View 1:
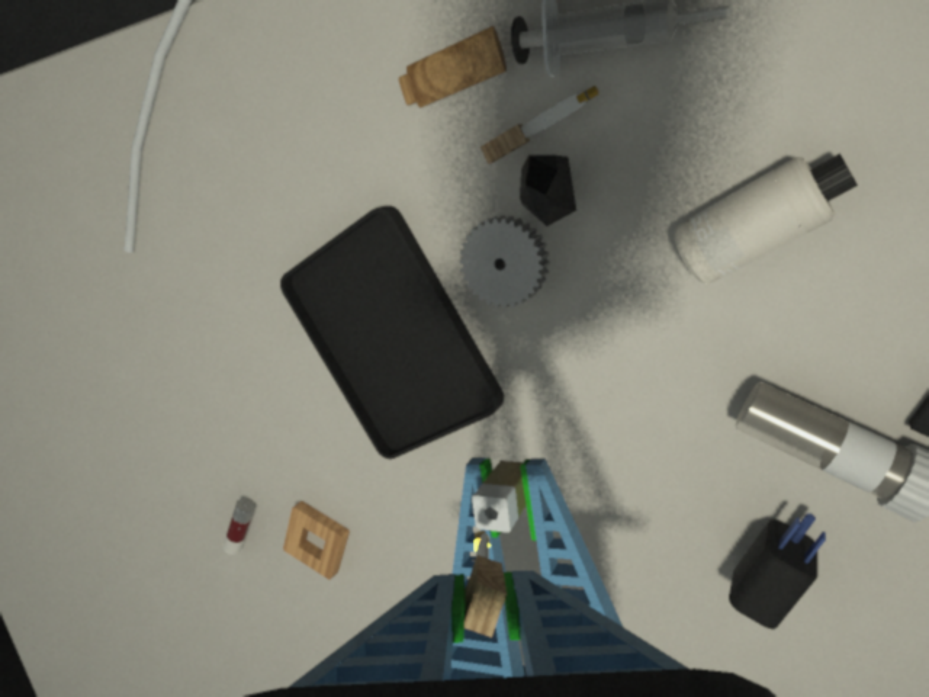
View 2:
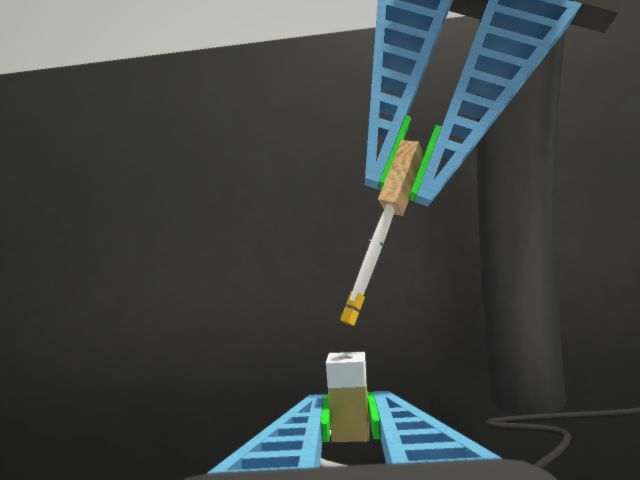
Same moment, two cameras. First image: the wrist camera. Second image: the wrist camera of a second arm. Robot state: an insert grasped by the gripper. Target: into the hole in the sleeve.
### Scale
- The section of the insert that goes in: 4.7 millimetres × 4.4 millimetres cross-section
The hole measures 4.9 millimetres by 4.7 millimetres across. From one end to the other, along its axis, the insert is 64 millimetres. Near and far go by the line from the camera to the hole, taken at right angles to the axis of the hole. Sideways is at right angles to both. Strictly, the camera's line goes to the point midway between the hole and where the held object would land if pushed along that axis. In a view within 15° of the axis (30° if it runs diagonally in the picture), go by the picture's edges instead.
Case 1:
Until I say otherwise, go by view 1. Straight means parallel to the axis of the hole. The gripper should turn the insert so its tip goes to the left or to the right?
So the tip goes to the right.
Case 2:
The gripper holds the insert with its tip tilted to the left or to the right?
The tip is tilted to the left.
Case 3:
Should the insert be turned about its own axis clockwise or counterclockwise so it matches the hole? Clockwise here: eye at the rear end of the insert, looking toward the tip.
counterclockwise
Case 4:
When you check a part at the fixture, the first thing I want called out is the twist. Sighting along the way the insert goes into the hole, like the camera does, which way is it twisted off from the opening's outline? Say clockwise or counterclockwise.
clockwise
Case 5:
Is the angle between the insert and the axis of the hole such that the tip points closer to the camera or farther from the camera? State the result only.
farther
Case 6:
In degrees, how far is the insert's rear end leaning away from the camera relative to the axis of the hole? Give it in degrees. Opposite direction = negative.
-30
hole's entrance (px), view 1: (491, 514)
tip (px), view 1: (481, 537)
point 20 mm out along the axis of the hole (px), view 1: (465, 550)
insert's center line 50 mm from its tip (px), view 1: (483, 589)
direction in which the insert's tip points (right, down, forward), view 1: [0.00, 0.01, 1.00]
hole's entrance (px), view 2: (345, 357)
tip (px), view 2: (346, 322)
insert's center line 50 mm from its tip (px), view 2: (400, 183)
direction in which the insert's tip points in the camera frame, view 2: [-0.37, 0.89, -0.26]
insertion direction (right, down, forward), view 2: [0.07, 1.00, 0.03]
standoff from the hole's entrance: 11 mm
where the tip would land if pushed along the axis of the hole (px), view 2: (348, 358)
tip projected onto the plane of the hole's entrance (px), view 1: (494, 518)
